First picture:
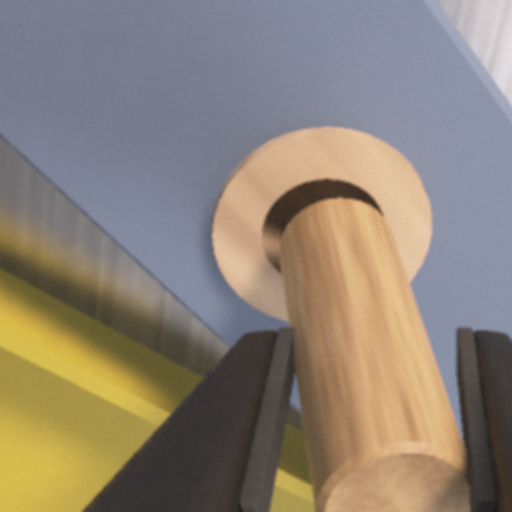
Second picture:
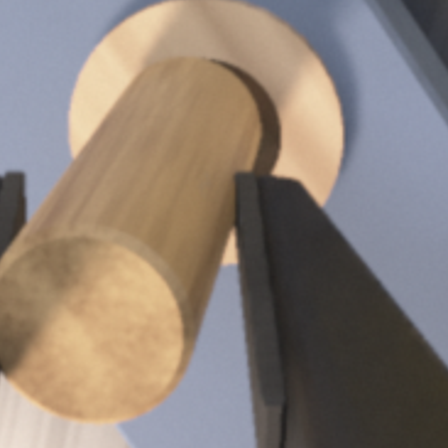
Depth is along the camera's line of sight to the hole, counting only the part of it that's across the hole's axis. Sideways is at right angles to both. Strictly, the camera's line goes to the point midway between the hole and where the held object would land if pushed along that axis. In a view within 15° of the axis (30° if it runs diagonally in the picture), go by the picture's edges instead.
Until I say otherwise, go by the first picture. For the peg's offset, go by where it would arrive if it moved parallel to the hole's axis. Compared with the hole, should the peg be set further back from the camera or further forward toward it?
Further forward

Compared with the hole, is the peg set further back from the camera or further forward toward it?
Further back

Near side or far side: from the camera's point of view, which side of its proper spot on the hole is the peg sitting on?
Far side

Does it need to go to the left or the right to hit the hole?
left

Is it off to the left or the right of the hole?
right
